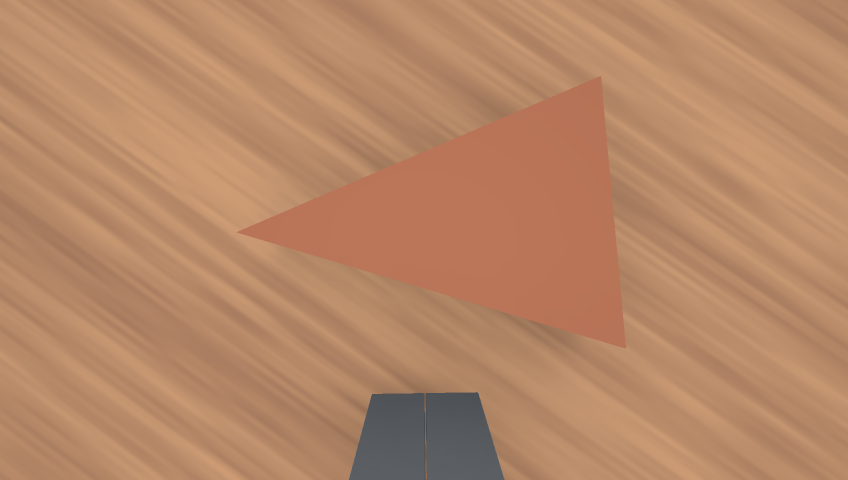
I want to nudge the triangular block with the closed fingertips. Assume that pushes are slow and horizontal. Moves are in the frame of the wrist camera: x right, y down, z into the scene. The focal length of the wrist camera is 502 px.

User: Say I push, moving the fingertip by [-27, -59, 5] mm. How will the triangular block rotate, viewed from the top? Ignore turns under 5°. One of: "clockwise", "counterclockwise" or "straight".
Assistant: clockwise
